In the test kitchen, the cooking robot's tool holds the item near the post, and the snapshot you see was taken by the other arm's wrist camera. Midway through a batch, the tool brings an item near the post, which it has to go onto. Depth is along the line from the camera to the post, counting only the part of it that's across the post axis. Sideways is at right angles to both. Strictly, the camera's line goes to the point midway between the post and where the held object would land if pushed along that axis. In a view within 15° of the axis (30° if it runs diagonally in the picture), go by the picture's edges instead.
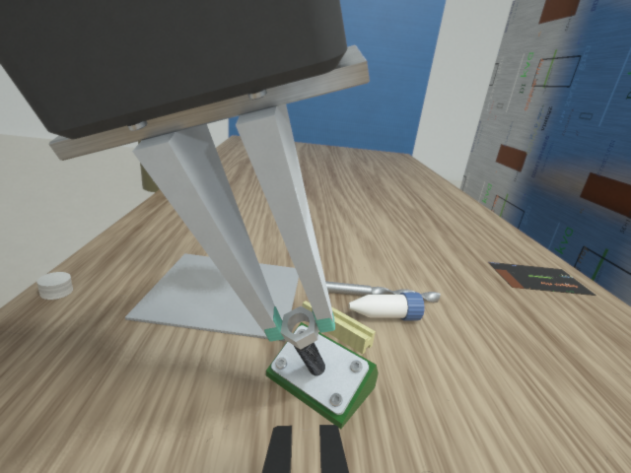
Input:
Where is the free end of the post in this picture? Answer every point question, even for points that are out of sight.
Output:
(302, 341)
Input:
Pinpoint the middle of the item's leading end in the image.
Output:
(302, 331)
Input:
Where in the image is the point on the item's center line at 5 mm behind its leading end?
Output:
(300, 326)
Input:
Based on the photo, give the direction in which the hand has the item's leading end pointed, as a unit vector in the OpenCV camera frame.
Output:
[0.22, 0.64, 0.74]
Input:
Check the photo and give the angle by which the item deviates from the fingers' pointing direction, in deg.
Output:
11
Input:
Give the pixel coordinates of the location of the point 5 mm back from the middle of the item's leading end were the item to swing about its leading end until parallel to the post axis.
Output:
(300, 326)
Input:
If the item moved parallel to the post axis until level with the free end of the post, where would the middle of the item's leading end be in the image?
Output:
(305, 336)
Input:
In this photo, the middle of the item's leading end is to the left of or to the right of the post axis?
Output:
Right
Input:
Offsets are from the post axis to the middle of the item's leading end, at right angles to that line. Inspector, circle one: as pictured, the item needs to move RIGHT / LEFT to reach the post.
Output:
Left
